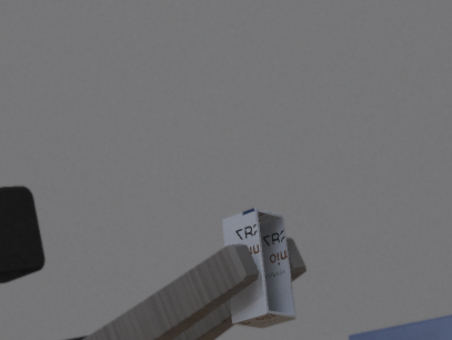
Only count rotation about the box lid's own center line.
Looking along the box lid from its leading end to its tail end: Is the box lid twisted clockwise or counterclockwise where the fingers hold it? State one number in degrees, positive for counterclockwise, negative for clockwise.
-13

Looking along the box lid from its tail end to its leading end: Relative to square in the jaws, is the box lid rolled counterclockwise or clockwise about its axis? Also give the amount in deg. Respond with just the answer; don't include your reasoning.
counterclockwise, 13°

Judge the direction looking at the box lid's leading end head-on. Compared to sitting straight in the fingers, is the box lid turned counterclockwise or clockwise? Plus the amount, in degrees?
clockwise, 13°

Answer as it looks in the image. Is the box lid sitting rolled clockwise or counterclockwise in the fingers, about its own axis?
clockwise
